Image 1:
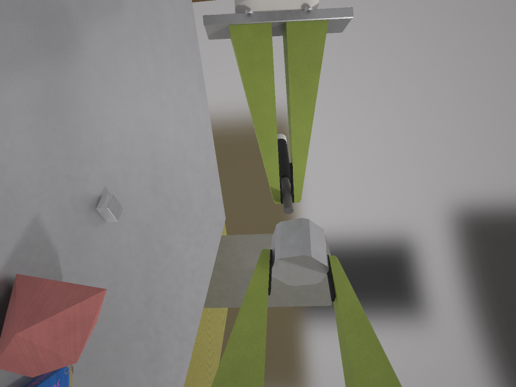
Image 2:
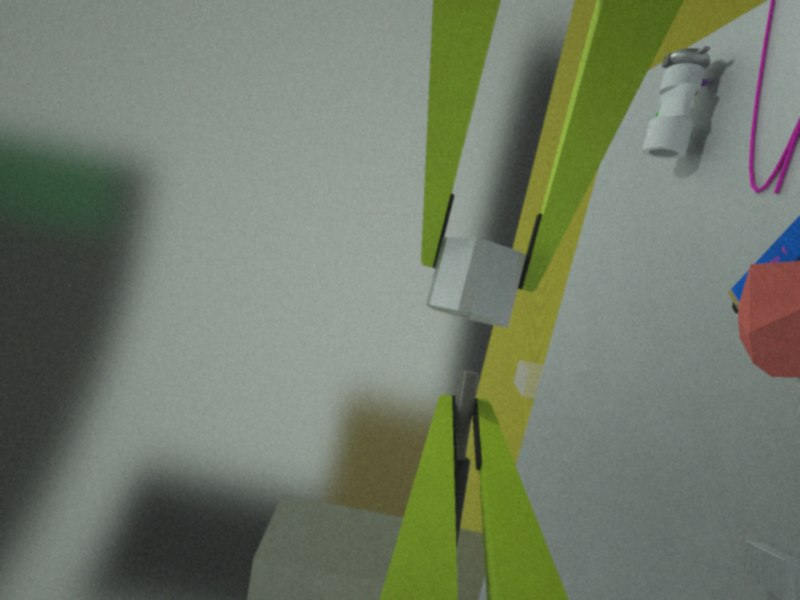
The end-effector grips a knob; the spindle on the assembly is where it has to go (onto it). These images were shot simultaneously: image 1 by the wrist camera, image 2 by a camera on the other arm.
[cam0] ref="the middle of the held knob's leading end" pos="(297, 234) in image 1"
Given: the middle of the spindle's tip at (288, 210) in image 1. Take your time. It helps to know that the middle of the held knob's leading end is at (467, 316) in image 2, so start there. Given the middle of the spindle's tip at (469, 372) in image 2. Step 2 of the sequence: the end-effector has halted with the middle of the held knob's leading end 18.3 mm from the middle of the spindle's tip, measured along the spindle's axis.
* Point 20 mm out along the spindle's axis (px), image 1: (291, 237)
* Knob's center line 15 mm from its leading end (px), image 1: (298, 257)
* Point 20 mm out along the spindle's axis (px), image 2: (479, 313)
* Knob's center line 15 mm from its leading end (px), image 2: (478, 274)
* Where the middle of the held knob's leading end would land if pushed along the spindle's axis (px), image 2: (458, 370)
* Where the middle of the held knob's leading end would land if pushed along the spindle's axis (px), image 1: (294, 210)

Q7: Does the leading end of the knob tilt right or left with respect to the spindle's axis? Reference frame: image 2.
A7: Left

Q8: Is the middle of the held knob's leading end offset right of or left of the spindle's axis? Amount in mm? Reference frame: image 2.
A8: 3.7 mm left

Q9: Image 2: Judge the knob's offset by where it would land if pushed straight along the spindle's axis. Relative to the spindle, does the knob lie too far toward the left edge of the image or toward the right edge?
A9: It lies too far toward the left edge.
